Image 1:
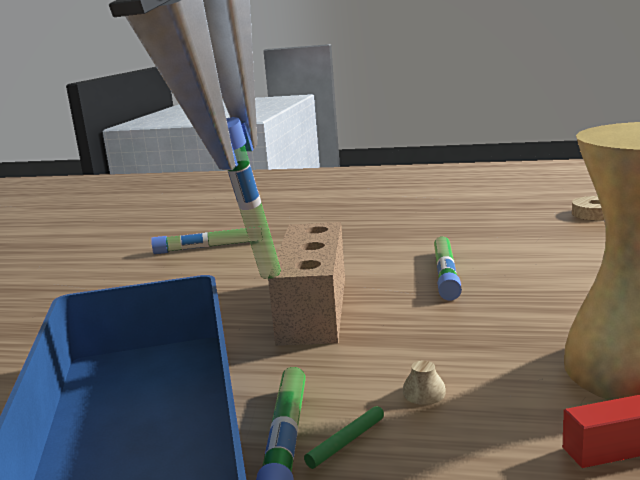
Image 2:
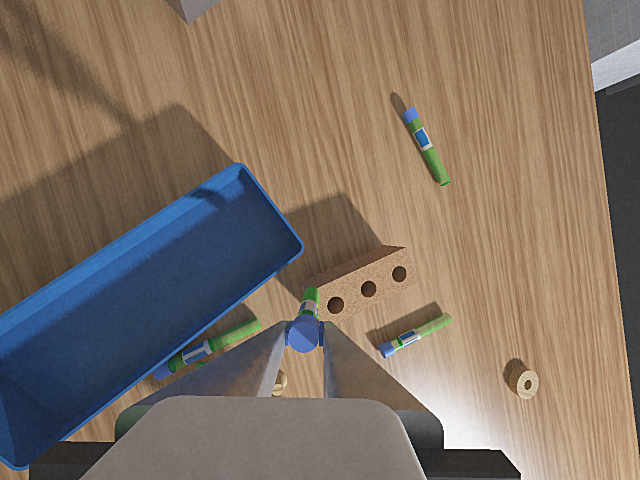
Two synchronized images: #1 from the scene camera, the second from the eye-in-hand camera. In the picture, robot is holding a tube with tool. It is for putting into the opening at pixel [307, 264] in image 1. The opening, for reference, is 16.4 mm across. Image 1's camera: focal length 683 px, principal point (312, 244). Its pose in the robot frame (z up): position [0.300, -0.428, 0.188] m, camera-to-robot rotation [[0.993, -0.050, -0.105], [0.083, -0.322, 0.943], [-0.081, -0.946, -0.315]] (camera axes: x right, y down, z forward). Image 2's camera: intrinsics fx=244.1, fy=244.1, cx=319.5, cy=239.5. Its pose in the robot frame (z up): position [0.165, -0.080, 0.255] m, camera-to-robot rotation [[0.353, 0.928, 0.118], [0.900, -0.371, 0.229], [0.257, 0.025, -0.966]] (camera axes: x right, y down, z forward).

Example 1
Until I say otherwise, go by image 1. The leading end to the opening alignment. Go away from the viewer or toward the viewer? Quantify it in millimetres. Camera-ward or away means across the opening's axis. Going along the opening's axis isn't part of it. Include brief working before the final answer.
Image 1: leading end at (270, 273), opening at (307, 264)
Image 2: leading end at (311, 293), opening at (335, 305)
Let g be the gap along the axis, d the offset away from image 1's camera, and s the offset to the right in image 1
s ≈ -22.7 mm
In image 1 it looks -3.2 mm out along the axis: 0.94 g + 0.34 d + 0.01 s = -3.2
In image 2 it looks 6.0 mm across the axis (down is positive): -0.96 d + 0.3 s = 6.0
Solving: g = 1.7 mm, d = -13.3 mm
=> away, 13.3 mm
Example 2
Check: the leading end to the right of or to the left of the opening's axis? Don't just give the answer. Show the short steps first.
Leading end at (270, 273), opening at (307, 264)
Gap along the axis ≈ 1.7 mm
Pushed straight in, it lands at (271, 276)
Its miss has a component of 37.6 px to the left
Scale that way ≈ 1.66 px/mm
Offset = 37.6 / 1.66 = 22.7 mm
=> left
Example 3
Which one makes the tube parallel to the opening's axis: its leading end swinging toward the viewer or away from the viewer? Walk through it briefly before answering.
If it were straight, the tube would be seen about 70° from end-on
It's seen about 57° from end-on
Its tail end leans 70 - 57 = 13° toward the viewer, so its leading end points away from the viewer
=> toward
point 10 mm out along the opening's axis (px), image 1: (306, 249)
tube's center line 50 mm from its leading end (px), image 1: (248, 200)
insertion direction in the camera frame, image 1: [0.08, 0.95, 0.32]
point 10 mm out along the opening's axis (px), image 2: (339, 308)
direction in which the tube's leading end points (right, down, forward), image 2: [0.01, -0.01, 1.00]
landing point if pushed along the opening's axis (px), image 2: (311, 292)
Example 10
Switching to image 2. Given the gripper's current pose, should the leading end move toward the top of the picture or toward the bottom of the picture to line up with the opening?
down
